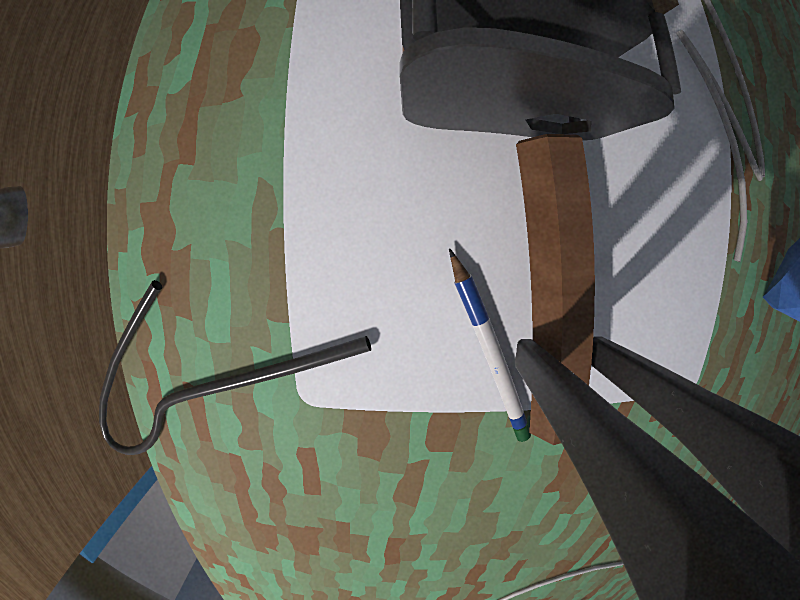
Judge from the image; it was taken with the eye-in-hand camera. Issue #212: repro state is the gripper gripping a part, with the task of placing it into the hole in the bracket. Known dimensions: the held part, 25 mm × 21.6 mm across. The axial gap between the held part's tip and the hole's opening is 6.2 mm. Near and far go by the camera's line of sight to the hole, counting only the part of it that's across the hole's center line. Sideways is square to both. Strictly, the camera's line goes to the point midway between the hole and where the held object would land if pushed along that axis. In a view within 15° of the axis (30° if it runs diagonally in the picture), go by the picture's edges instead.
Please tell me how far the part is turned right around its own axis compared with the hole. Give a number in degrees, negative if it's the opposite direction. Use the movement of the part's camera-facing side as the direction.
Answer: +2

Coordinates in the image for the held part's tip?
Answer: (549, 140)

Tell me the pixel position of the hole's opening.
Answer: (559, 125)

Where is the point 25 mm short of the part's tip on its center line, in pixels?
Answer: (559, 214)

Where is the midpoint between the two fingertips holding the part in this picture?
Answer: (560, 350)

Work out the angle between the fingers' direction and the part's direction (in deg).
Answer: 92

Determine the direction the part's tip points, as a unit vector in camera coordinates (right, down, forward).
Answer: [-0.14, -0.96, -0.26]

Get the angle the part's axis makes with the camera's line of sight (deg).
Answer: 79

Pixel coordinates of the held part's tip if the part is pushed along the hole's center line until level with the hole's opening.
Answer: (548, 123)

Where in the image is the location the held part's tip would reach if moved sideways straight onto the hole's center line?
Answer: (560, 142)
